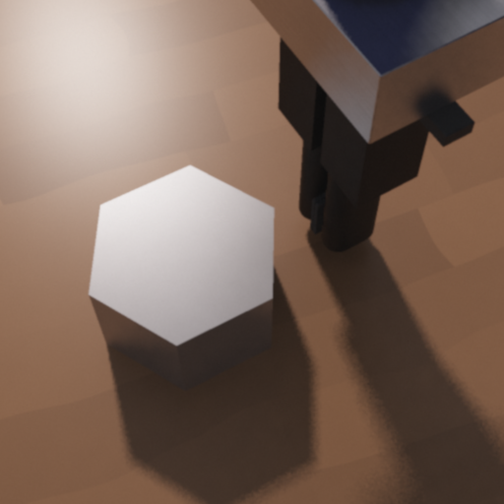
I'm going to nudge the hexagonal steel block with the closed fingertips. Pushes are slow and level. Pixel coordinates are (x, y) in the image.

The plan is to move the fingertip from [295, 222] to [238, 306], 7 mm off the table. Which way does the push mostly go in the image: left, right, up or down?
down

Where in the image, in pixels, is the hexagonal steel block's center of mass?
[187, 277]

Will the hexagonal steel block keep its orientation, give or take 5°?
No
